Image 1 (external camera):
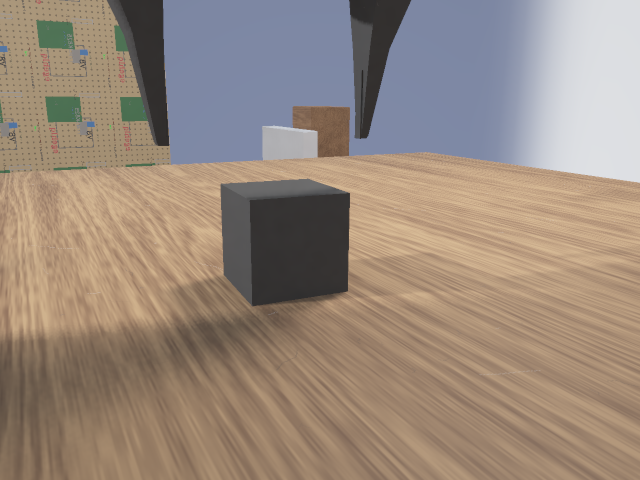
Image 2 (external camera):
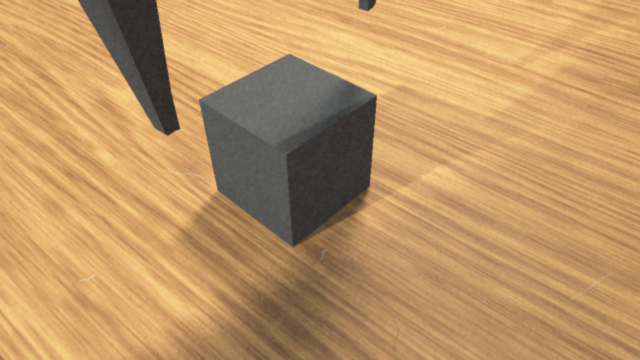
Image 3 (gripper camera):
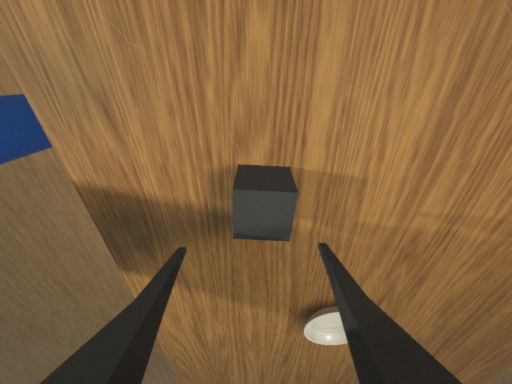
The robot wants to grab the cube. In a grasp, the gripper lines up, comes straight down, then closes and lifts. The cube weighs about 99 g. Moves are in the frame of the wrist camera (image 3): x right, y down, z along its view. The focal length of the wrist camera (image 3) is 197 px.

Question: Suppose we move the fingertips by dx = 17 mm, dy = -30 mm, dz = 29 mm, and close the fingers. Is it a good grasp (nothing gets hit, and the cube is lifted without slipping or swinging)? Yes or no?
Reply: Yes

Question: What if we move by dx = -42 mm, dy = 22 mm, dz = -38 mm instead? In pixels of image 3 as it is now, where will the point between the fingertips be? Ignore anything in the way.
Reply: (167, 309)

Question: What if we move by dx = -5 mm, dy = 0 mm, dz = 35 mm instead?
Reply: (247, 235)

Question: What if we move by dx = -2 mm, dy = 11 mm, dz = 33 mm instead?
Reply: (249, 248)
